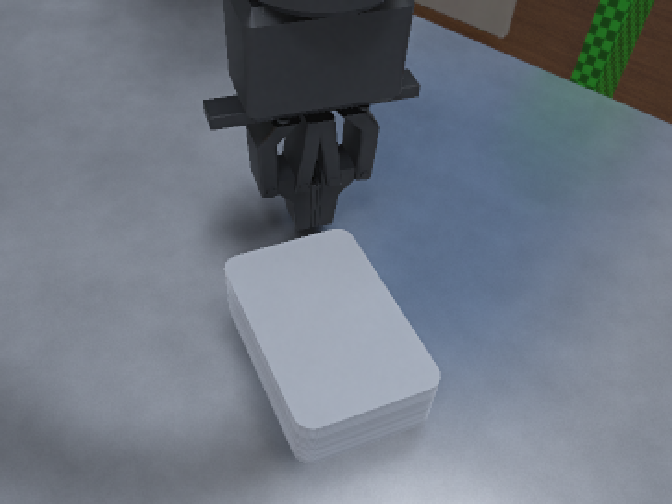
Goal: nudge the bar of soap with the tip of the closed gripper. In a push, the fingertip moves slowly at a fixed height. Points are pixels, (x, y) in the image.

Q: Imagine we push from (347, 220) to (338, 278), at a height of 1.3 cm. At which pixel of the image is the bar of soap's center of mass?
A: (324, 337)

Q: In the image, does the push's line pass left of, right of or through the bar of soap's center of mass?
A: Through it

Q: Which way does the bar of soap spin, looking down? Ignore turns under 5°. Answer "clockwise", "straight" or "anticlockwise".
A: straight
